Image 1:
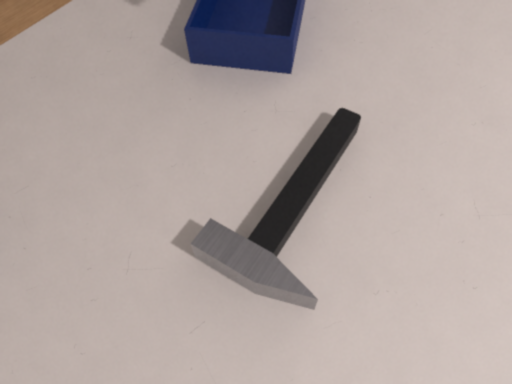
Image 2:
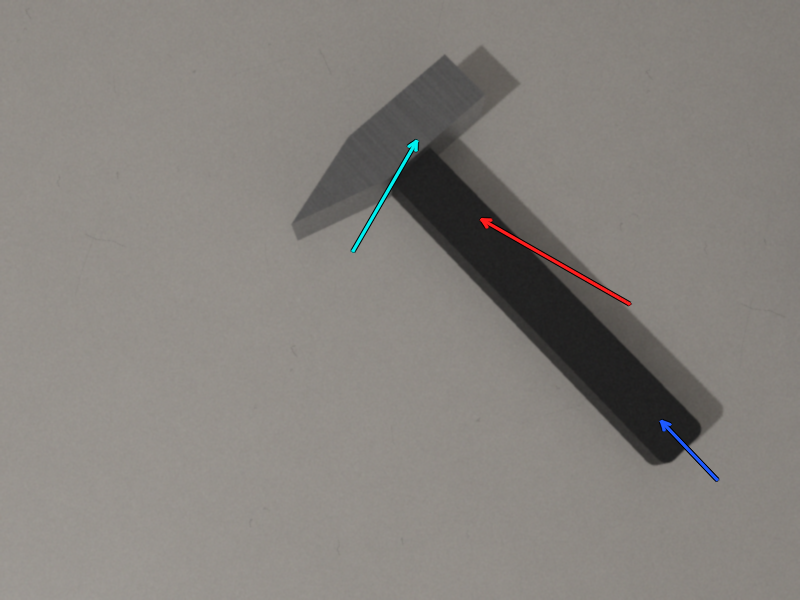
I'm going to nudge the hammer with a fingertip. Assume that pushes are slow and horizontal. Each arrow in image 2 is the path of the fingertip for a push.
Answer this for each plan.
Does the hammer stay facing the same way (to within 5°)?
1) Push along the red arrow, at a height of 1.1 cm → No.
